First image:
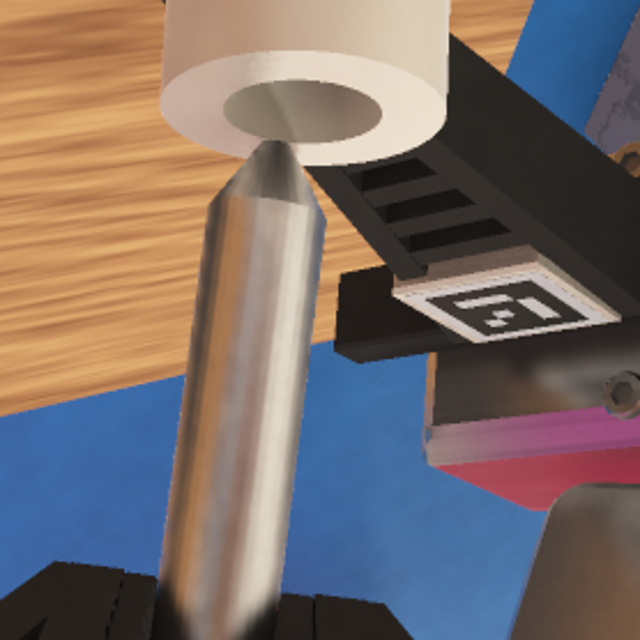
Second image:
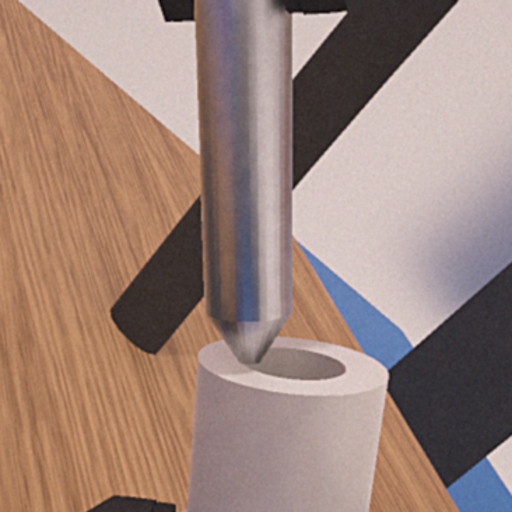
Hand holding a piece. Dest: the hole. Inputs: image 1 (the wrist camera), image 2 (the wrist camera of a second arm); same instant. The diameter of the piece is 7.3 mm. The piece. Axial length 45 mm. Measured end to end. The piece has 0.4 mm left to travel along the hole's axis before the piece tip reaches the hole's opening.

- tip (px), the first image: [276, 145]
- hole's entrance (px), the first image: [302, 113]
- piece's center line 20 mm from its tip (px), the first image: [234, 468]
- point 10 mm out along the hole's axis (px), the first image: [294, 278]
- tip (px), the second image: [249, 361]
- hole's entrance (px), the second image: [293, 363]
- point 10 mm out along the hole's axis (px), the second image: [305, 249]
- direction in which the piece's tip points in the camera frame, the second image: [0.00, 0.94, 0.35]
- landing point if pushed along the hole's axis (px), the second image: [249, 365]
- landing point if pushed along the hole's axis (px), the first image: [276, 138]
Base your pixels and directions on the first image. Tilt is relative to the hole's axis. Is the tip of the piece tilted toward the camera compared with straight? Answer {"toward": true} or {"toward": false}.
{"toward": true}
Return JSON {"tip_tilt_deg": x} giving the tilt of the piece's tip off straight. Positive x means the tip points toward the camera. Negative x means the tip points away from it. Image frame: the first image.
{"tip_tilt_deg": 4}
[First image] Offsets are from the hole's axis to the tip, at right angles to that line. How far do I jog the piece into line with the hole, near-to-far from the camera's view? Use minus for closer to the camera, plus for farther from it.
-4.1 mm
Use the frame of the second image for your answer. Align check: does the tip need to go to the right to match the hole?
yes
